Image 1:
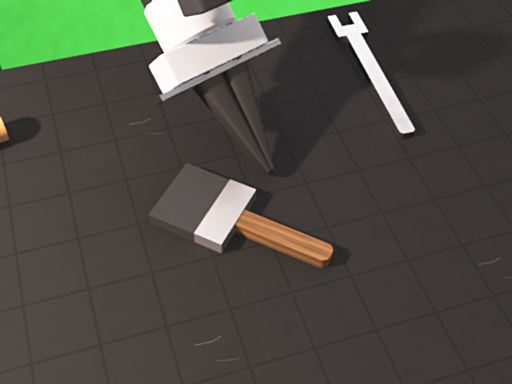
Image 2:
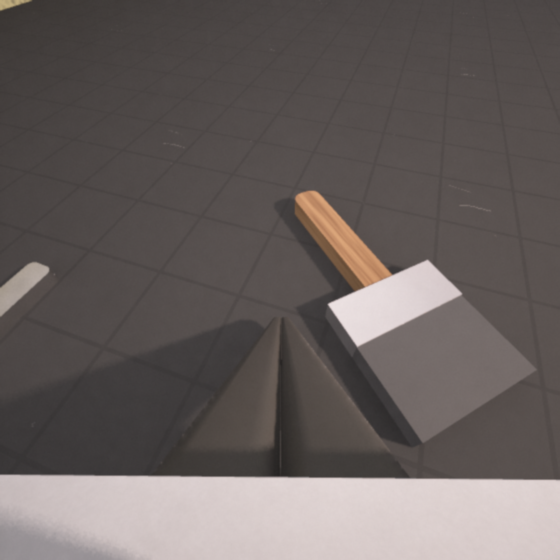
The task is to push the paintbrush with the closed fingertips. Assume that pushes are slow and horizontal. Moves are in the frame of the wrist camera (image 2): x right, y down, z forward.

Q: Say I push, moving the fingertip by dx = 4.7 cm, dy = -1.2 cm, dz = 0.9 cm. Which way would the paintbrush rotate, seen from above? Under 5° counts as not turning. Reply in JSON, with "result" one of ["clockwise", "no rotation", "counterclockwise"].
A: {"result": "no rotation"}
